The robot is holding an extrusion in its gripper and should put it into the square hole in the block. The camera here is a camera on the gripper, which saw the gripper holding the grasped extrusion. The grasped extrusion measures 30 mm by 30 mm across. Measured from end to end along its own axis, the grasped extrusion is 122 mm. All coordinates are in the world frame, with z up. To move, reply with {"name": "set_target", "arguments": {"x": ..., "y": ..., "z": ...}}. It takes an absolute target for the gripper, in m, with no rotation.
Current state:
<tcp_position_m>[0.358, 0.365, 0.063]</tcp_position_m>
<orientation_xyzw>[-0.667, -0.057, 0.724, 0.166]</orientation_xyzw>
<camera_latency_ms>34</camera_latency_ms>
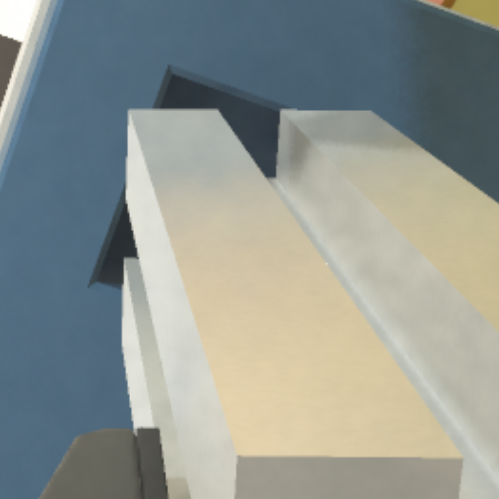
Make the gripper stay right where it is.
{"name": "set_target", "arguments": {"x": 0.358, "y": 0.365, "z": 0.063}}
